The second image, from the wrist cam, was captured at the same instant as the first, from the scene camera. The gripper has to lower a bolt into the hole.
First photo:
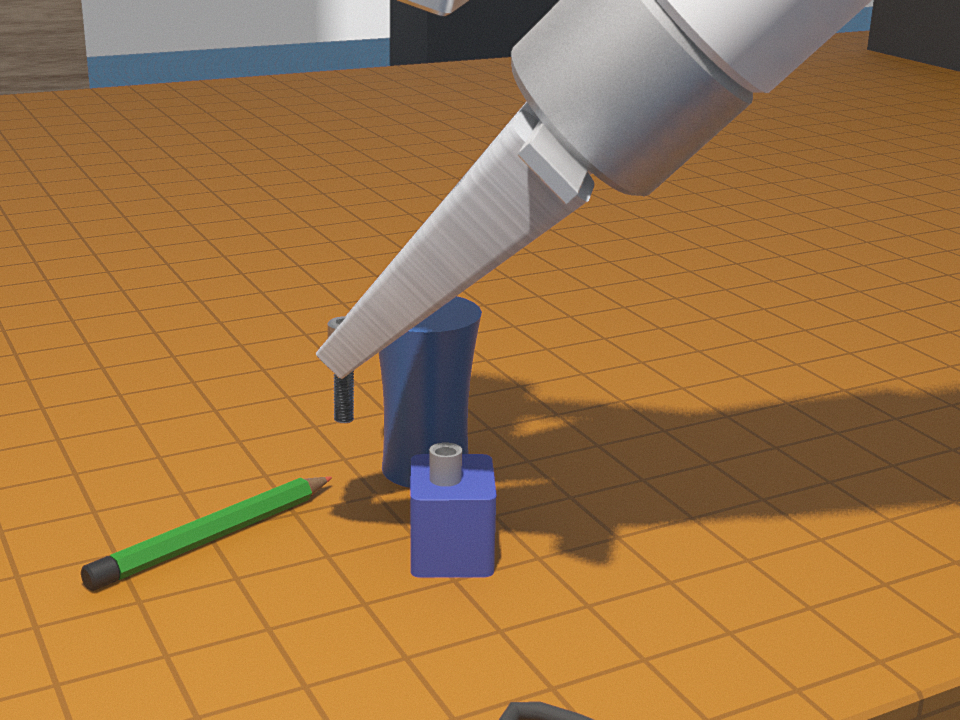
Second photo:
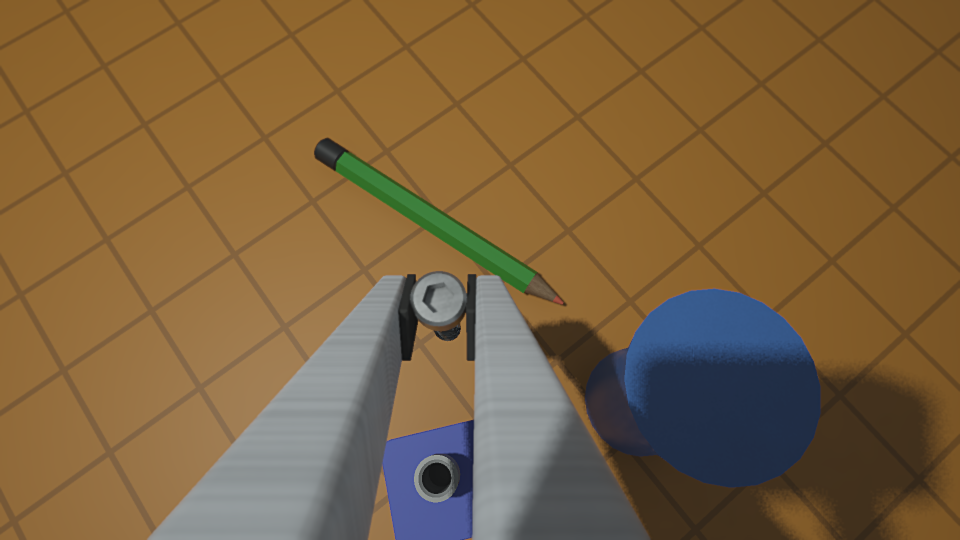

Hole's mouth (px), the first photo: (445, 449)
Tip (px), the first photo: (343, 419)
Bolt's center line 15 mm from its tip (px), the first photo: (343, 384)
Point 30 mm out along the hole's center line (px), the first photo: (446, 378)
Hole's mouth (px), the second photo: (436, 478)
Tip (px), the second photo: (447, 327)
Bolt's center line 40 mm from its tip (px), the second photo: (438, 298)
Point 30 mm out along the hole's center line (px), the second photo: (426, 488)
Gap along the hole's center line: 7.1 mm
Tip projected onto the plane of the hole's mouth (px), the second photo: (448, 332)
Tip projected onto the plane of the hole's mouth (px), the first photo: (344, 435)
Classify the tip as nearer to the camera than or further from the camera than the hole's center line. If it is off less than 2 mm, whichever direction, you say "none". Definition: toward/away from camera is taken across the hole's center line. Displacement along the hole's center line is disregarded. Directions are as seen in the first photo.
Further
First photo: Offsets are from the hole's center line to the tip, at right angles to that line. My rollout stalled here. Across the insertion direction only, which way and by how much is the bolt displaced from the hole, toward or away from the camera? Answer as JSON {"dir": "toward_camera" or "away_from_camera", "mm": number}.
{"dir": "away_from_camera", "mm": 12.8}
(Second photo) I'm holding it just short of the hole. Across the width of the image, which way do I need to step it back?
To the left.
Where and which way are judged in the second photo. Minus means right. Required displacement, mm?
2.8 mm
